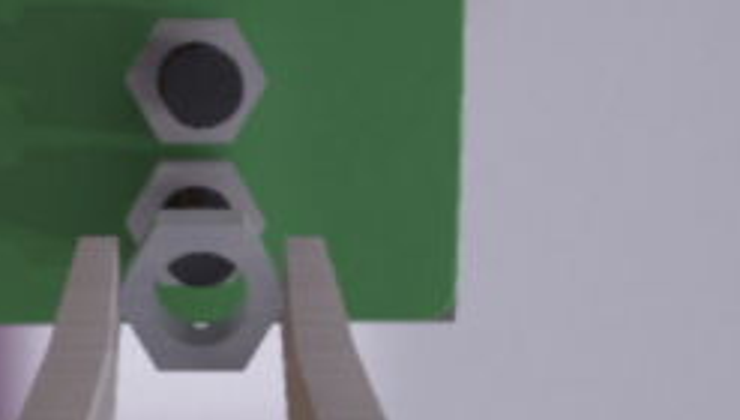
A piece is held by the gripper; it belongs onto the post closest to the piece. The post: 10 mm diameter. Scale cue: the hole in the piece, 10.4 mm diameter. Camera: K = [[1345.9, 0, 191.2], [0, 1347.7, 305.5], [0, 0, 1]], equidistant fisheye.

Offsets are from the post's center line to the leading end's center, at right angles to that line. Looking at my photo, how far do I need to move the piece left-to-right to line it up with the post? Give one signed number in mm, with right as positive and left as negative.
+0.7 mm
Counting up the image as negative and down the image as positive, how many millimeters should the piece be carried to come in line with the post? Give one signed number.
-2.0 mm
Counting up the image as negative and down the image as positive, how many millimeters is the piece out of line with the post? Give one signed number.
+2.0 mm
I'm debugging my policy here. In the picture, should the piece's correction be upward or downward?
Upward
